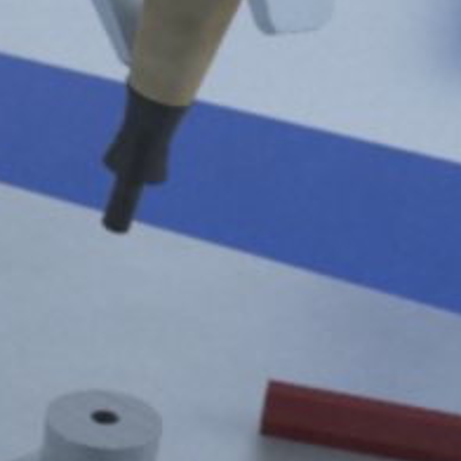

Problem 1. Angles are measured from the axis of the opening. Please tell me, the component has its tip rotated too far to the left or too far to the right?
Too far to the left.

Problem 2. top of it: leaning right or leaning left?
right

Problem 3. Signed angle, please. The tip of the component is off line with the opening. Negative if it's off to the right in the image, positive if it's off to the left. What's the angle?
9°

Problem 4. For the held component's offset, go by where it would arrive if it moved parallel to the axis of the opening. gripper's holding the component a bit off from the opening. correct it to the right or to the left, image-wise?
to the right

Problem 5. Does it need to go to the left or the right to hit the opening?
right

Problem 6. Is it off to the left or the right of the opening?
left

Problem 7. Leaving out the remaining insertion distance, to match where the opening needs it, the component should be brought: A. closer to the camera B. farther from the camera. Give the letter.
B

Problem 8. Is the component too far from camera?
No

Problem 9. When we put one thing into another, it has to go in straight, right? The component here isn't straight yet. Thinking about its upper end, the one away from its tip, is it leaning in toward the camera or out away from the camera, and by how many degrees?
In toward the camera, 13 degrees.

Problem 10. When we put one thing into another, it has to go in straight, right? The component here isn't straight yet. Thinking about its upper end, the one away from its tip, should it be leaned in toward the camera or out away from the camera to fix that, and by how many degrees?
Out away from the camera, 13 degrees.
